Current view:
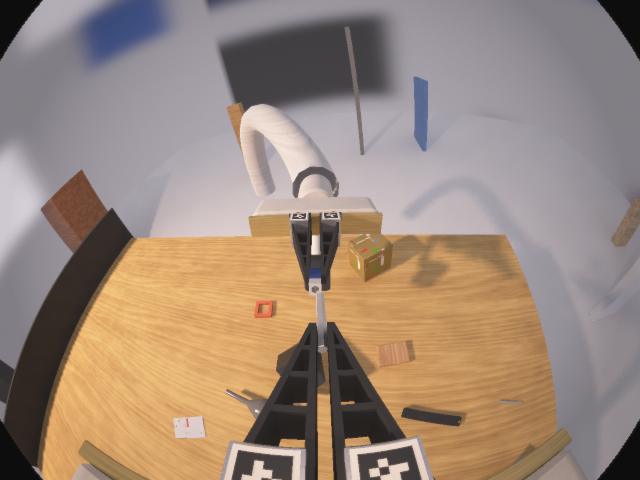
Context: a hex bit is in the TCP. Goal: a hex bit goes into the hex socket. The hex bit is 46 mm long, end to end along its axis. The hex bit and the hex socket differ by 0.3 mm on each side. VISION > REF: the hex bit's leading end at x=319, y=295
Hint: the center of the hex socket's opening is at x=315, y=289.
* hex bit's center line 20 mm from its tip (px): x=320, y=315
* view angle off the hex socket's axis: 29°
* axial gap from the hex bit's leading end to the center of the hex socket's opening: 11 mm
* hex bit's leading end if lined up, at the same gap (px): x=314, y=298
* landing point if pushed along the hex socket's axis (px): x=319, y=286
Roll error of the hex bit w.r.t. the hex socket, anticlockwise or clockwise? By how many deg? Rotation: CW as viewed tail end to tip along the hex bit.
Can't tell exactly from this view: probably between 40° clockwise and 6° clockwise. A closer look or another angle would help.
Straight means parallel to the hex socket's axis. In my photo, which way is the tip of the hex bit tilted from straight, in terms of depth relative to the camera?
Away from the camera
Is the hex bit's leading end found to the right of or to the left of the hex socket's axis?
right
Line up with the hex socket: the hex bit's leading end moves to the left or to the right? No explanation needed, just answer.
left
